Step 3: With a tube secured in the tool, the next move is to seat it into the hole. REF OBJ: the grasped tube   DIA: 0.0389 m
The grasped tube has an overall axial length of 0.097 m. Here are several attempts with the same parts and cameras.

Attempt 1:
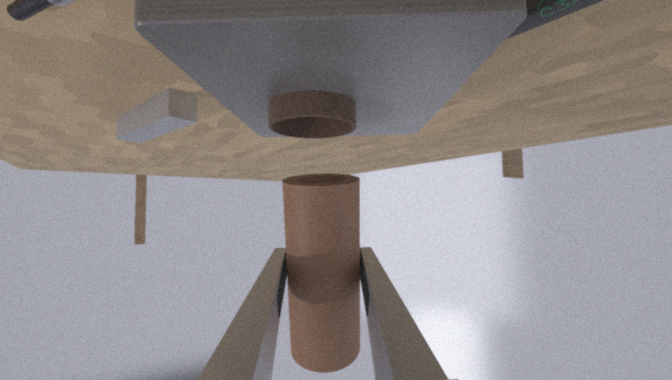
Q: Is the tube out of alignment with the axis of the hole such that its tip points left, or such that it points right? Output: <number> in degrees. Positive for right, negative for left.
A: -1

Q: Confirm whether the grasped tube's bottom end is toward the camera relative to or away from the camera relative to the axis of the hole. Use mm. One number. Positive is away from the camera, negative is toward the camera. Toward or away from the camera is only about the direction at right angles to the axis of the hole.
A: 4.6

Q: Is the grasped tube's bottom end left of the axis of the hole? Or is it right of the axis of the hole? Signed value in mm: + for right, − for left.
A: 3.9

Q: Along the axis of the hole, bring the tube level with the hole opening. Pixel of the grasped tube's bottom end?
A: (320, 131)

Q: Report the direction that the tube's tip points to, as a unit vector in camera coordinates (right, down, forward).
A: [-0.02, -0.98, -0.20]

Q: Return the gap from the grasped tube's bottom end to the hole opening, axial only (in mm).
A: 24.5 mm

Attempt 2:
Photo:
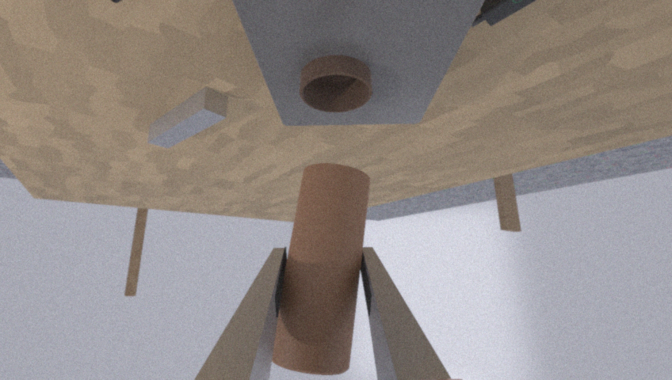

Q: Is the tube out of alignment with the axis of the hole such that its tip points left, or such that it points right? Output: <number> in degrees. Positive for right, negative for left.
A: 9

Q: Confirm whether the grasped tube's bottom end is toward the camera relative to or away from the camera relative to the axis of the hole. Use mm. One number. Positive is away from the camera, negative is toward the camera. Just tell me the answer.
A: 6.6

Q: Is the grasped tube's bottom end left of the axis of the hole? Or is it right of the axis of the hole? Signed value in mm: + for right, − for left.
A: -0.1

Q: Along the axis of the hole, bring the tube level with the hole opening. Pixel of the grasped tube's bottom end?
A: (335, 101)

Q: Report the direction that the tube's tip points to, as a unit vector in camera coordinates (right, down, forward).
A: [0.14, -0.94, 0.30]

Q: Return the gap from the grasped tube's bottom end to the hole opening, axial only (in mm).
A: 48.7 mm

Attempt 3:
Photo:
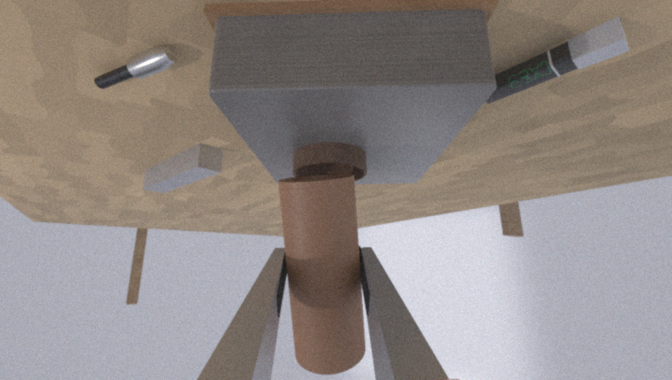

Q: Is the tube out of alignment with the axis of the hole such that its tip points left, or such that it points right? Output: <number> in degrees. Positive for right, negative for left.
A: -5

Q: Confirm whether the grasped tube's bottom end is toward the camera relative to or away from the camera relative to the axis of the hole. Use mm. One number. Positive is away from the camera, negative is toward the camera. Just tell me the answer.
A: -19.0

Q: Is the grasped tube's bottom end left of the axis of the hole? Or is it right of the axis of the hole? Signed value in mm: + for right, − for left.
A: -7.3

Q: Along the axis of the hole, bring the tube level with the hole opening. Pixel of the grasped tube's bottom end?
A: (316, 163)

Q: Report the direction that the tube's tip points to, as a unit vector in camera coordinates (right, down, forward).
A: [-0.07, -0.99, -0.13]

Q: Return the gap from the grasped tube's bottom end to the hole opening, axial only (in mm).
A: 7.5 mm

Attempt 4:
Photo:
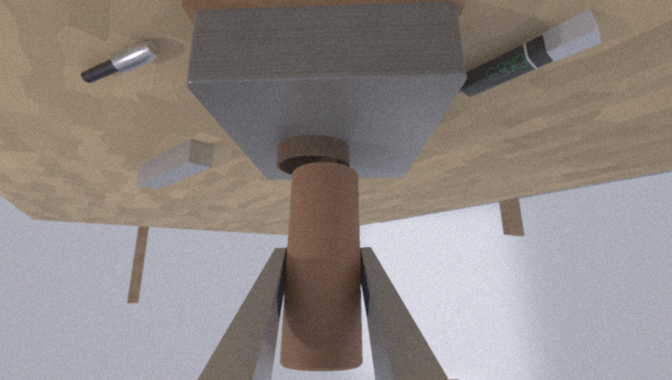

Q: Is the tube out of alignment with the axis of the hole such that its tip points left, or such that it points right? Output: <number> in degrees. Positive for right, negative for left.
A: 1

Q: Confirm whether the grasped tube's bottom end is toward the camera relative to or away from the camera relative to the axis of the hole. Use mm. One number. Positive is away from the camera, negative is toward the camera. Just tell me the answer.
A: 0.5

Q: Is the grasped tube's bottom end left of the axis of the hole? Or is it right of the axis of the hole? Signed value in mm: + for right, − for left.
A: 6.9

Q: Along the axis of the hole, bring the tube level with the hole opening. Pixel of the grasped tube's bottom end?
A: (325, 167)

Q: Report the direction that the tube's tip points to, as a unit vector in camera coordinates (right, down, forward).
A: [0.01, -0.93, 0.38]

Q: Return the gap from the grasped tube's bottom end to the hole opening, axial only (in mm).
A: 5.9 mm

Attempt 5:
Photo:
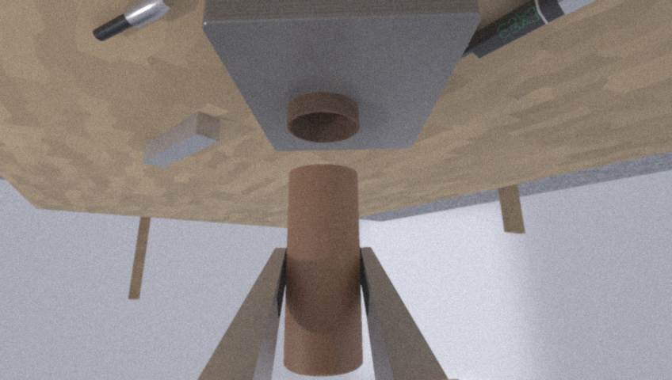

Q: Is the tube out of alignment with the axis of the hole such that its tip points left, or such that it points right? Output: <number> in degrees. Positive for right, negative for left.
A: 0

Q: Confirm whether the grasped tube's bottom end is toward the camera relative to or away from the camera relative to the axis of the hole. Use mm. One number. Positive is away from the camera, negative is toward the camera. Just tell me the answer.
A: 0.0

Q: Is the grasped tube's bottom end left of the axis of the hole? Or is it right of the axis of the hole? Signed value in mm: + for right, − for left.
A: 0.0

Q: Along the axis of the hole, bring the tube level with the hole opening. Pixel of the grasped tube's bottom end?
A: (323, 128)

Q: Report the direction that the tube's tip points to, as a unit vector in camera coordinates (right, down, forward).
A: [-0.01, -0.97, 0.25]

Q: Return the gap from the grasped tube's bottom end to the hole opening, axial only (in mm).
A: 28.9 mm
